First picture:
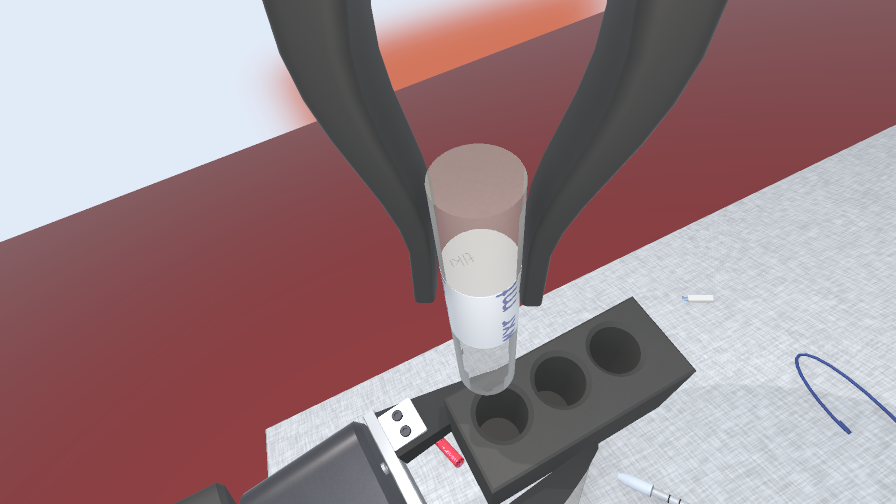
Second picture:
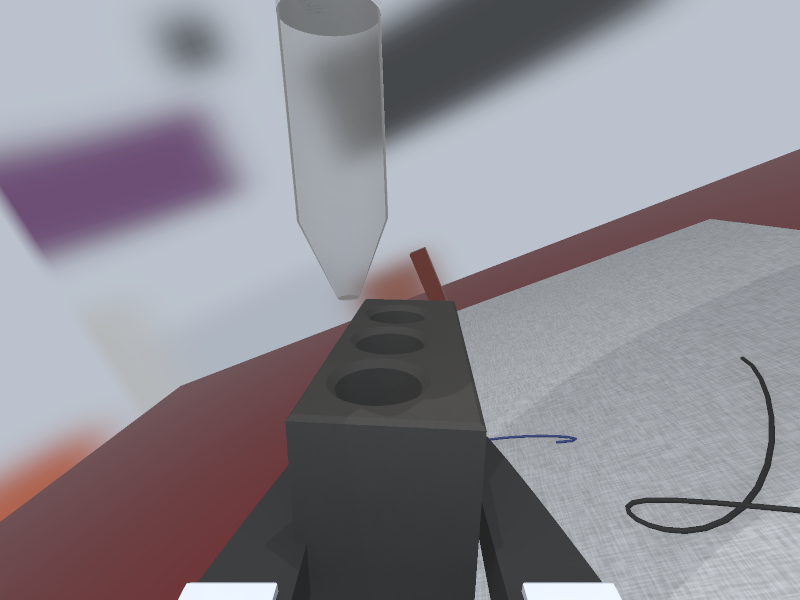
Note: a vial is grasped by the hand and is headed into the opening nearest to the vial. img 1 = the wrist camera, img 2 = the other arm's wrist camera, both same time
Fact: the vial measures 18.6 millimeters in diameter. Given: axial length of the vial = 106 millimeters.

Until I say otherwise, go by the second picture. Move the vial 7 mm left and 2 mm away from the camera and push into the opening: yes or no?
No. That move goes the wrong way. Swing the vial's rear end 2° right, pivoting on its tip. Move the vial 7 mm right and 2 mm away from the camera. Then slide it straight in.

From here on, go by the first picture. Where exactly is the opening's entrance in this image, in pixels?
[502, 412]

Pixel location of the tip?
[487, 385]

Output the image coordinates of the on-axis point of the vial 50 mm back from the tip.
[483, 321]

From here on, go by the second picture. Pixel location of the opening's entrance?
[378, 379]

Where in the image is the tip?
[348, 297]

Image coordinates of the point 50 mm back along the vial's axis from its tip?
[330, 35]

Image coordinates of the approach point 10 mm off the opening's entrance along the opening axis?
[378, 339]

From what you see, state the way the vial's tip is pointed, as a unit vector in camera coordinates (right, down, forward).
[0.03, 0.97, 0.26]

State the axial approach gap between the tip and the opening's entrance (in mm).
21 mm

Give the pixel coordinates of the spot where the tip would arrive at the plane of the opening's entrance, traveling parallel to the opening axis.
[350, 384]

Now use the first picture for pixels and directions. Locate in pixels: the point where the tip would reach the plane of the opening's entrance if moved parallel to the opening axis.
[487, 402]
